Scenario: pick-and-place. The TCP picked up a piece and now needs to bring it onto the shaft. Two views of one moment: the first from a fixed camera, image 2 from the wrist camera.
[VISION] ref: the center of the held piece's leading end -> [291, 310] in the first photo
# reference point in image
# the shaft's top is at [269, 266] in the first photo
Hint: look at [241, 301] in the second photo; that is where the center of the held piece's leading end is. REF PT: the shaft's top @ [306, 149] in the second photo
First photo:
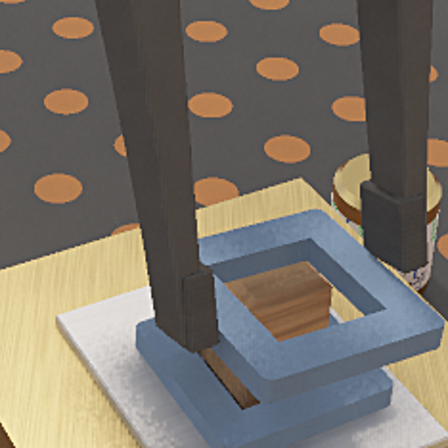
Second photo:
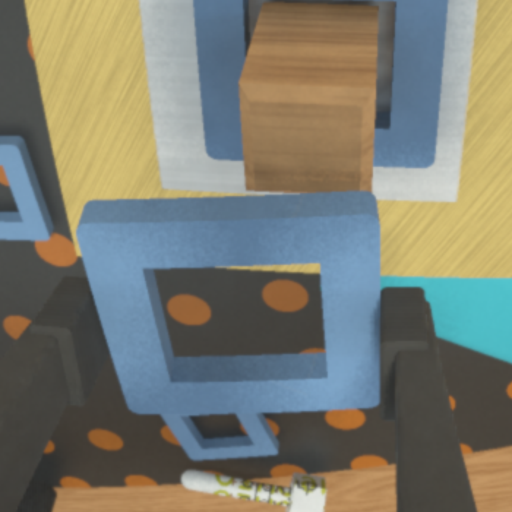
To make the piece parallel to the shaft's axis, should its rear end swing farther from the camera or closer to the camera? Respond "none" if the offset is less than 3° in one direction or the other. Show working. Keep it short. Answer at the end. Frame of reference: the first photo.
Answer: Leading end at [291, 310]
10 mm back along its center line: [299, 265]
If it were straight, that would be at [295, 267]
The difference has a component of 2.6 px farther from the camera
At about 3.58 px/mm, that's 2.6 / 3.58 = 0.7 mm
Its rear end leans asin(0.7 / 10) = 4° that way, so its leading end points closer to the camera
Final answer: closer
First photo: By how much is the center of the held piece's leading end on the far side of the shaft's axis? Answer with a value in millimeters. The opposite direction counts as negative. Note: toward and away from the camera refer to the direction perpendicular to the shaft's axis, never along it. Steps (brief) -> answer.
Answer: The first photo: leading end at [291, 310], shaft at [269, 266]
The second photo: leading end at [241, 301], shaft at [306, 149]
Let g be the gap along the axis, d the offset away from the first photo's camera, and s the offset to the right in the first photo
s ≈ 4.9 mm
In the first photo it looks -7.5 mm out along the axis: 0.78 g + 0.63 d - 0.01 s = -7.5
In the second photo it looks 23.3 mm out along the axis: 0.59 g - 0.71 d + 0.38 s = 23.3
Solving: g = 8.9 mm, d = -22.8 mm
Final answer: -22.8
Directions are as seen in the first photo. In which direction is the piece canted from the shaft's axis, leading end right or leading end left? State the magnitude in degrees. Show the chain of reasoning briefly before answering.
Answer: Leading end at [291, 310]
10 mm back along its center line: [299, 265]
If it were straight, that would be at [295, 267]
The difference has a component of 3.7 px right
At about 5.64 px/mm, that's 3.7 / 5.64 = 0.7 mm
Its rear end leans asin(0.7 / 10) = 4° that way, so its leading end points left
Final answer: left, 4°
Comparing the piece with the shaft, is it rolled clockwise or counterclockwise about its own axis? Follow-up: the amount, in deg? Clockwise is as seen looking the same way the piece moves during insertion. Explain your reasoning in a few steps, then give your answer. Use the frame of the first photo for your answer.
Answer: Across its leading end, its midline runs from [200, 337] to [376, 285]
Matched to the shaft, that would run from [198, 335] to [379, 287]
So it's rolled about 2° counterclockwise
Final answer: counterclockwise, 2°
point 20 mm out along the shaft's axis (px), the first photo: [275, 183]
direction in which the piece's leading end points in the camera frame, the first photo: [-0.10, 0.90, 0.43]
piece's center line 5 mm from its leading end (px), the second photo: [239, 326]
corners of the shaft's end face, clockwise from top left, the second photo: [250, 101], [362, 105], [359, 194], [255, 189]
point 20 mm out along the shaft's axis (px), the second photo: [292, 248]
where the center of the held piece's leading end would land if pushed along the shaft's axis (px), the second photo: [249, 260]
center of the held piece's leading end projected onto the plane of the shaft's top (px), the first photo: [288, 347]
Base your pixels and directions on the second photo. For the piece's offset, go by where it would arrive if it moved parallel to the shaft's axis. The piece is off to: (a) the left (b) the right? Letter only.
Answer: a
